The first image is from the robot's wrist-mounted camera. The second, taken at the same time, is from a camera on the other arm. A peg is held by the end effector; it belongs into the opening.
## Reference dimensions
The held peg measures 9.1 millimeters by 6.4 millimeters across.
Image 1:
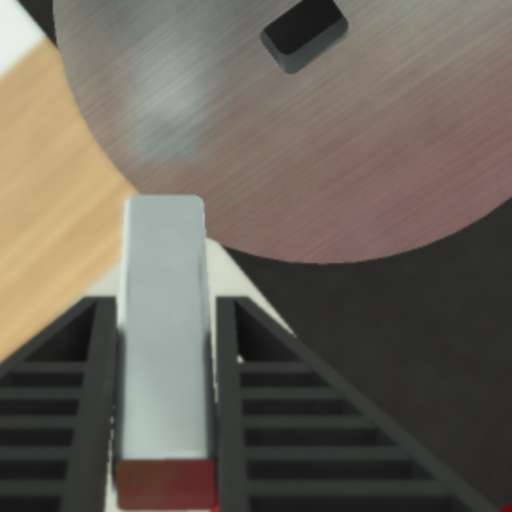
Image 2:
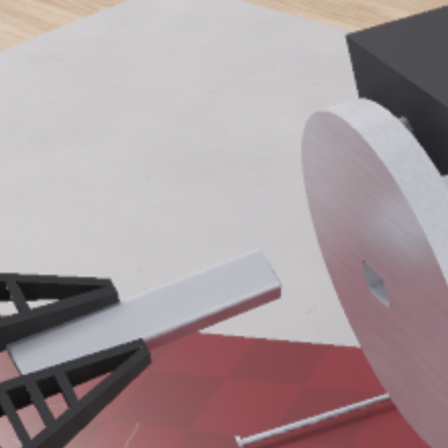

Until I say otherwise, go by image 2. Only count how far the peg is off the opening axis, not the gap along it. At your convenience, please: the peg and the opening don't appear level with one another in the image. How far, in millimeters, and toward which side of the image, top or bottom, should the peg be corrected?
Toward the bottom, 9 mm
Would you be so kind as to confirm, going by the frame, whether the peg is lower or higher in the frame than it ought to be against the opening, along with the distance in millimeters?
Higher, 9 mm
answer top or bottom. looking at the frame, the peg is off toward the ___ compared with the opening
top
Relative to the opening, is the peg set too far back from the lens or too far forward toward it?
Too far back from the lens, 23 mm.
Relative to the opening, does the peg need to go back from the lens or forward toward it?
Forward toward the lens, 23 mm.
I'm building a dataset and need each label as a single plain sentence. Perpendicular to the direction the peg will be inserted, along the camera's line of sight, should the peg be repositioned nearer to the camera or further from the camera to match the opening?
It should be repositioned nearer to the camera.
